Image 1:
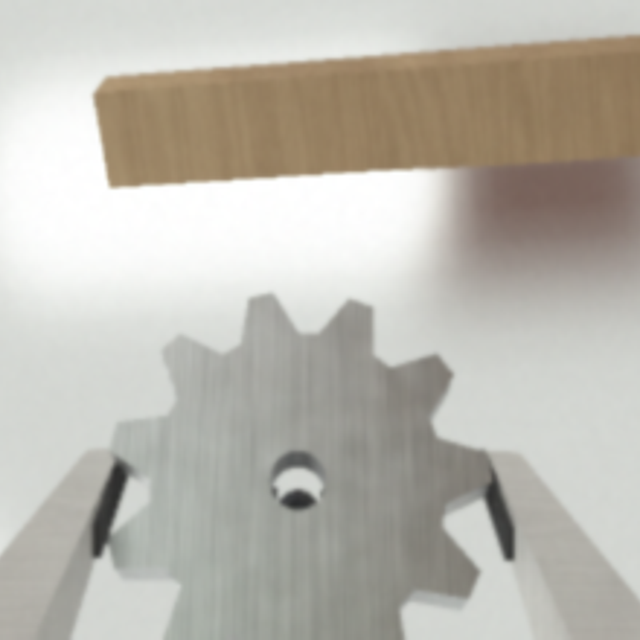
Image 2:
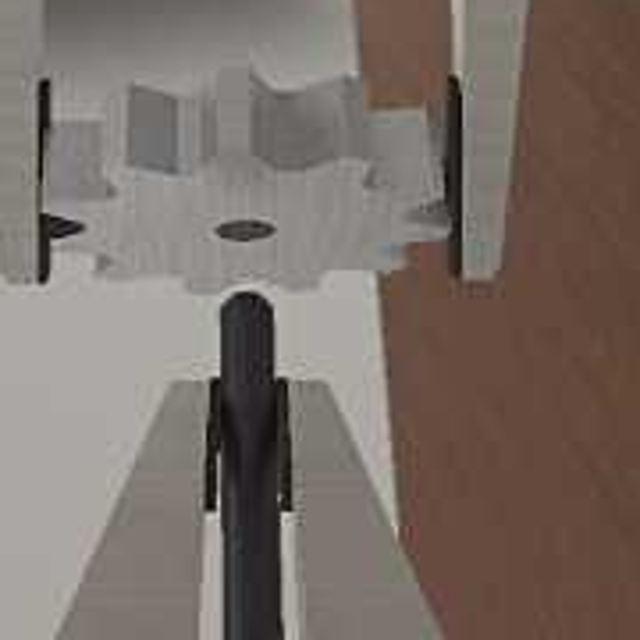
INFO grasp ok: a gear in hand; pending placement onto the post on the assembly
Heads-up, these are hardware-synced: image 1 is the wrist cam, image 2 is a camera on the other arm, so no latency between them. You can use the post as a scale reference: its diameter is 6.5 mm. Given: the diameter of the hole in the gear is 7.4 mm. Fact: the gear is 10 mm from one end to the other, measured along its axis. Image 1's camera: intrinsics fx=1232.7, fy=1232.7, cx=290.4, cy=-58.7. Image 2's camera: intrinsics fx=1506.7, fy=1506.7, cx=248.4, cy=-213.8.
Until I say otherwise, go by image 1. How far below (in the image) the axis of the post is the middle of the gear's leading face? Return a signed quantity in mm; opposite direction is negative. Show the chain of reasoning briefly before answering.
Leading end at [297, 496], post at [298, 511]
Gap along the axis ≈ 8.0 mm
Pushed straight on, it lands at [298, 508]
Its miss has a component of 2.5 px toward the top of the picture
Scale that way ≈ 7.53 px/mm
Offset = 2.5 / 7.53 = 0.3 mm
Final answer: -0.3
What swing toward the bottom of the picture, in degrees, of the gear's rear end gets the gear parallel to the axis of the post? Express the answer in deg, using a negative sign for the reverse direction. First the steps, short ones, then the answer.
Leading end at [297, 496]
10 mm back along its center line: [297, 479]
If it were straight, that would be at [297, 479]
The difference has a component of 0.0 px toward the top of the picture
At about 8.09 px/mm, that's 0.0 / 8.09 = 0.0 mm
Its rear end leans asin(0.0 / 10) = 0° that way
Final answer: 0
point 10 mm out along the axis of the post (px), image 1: [297, 495]
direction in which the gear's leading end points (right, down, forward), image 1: [0.01, 0.58, 0.81]
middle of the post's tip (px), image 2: [246, 295]
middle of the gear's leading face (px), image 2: [245, 230]
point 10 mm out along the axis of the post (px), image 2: [245, 213]
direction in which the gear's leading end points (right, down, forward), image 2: [0.02, 0.81, -0.59]
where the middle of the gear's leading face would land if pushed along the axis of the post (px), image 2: [246, 296]
